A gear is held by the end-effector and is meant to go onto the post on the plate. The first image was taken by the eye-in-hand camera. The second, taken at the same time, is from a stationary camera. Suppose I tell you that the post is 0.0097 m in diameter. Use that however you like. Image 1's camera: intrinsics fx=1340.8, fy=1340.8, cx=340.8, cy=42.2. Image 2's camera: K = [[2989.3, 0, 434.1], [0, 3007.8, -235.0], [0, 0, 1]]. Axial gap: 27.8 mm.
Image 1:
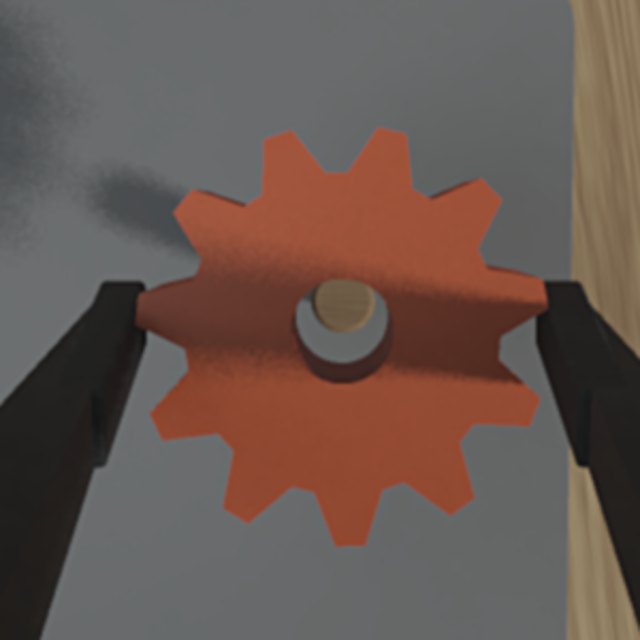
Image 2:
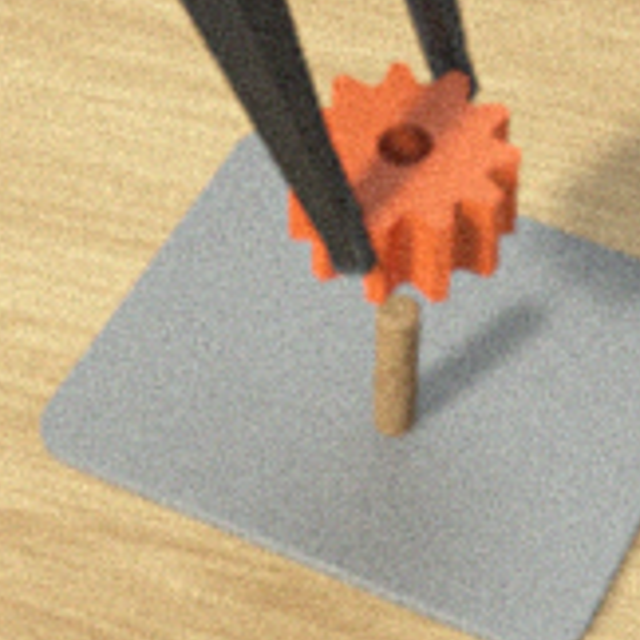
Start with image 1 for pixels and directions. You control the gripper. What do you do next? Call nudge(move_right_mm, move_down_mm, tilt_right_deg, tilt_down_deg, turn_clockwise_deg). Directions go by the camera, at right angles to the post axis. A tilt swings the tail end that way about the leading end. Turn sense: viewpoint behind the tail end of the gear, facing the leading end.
nudge(0.2, 0.0, 0, 0, 0)
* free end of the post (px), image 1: (342, 300)
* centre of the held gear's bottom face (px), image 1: (341, 316)
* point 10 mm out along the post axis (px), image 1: (343, 305)
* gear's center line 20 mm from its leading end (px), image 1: (342, 330)
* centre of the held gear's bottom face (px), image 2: (402, 217)
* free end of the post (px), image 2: (398, 308)
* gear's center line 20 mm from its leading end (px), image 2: (404, 150)
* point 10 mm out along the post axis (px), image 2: (399, 276)
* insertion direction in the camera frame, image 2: [-0.03, 0.78, 0.63]
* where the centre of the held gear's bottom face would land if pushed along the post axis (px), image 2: (399, 307)
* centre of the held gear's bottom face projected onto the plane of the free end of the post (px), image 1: (341, 300)
